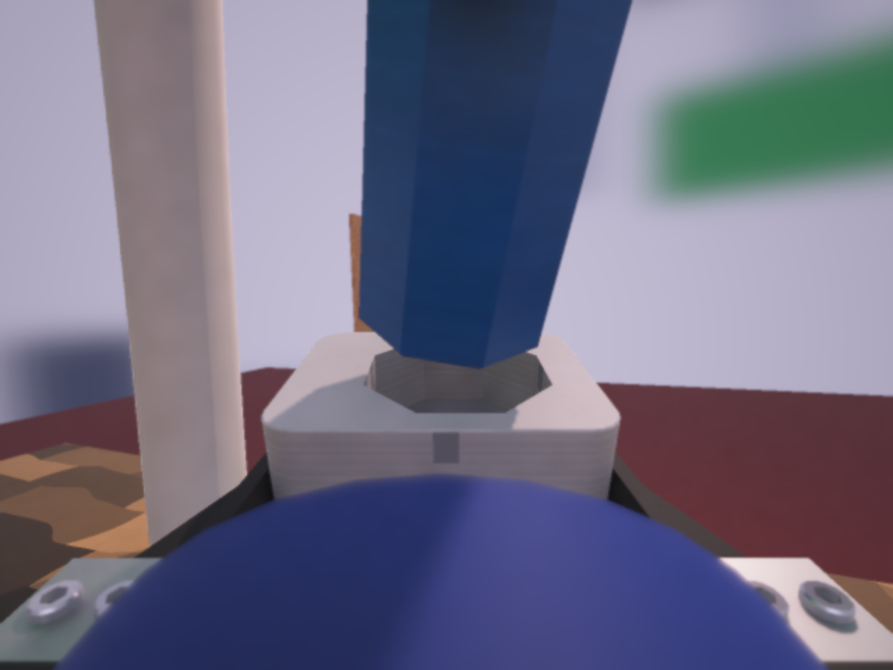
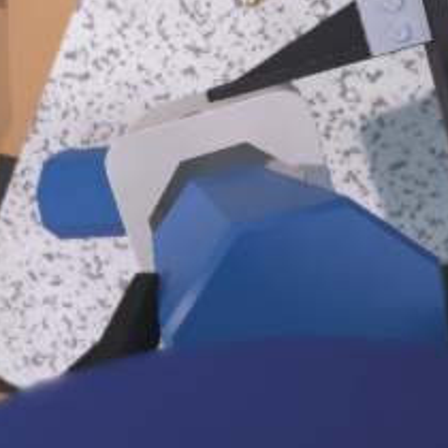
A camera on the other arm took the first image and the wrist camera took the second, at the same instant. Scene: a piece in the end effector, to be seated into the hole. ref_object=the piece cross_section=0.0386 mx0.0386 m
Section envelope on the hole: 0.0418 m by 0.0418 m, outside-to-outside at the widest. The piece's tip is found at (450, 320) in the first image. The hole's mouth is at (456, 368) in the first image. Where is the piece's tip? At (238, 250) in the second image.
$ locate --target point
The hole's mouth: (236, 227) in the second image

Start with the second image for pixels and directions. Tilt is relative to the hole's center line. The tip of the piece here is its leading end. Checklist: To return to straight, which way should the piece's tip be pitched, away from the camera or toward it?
The tip should be pitched 10° toward the camera.

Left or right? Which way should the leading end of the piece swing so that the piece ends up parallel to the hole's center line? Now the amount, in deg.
right, 8 deg

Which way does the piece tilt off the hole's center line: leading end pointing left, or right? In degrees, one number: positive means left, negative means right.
+8

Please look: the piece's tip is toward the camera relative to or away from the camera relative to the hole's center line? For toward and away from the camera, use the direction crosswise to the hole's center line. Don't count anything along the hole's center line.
away

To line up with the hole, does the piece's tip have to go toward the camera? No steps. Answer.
yes
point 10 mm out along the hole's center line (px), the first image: (457, 329)
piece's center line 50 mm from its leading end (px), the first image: (488, 65)
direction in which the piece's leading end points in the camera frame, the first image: [-0.12, 0.86, 0.50]
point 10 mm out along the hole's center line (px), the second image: (236, 241)
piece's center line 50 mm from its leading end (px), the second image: (282, 306)
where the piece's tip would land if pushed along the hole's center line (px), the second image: (238, 233)
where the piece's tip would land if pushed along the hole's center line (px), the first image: (450, 369)

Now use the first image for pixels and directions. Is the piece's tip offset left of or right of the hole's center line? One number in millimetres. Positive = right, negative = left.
-1.6
